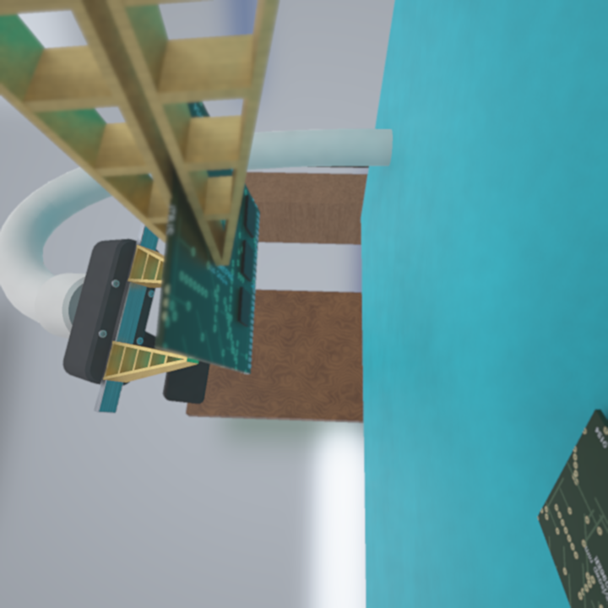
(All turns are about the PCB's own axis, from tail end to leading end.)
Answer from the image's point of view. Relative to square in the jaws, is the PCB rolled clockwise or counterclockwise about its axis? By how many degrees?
Clockwise, 5°

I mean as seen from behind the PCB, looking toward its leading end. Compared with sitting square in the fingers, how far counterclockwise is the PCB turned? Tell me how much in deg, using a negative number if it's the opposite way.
-5

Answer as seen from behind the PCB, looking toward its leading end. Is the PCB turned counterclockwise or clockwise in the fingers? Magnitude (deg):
Clockwise, 5°

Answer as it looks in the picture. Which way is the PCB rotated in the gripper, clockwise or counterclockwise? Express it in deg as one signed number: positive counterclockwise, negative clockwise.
-5
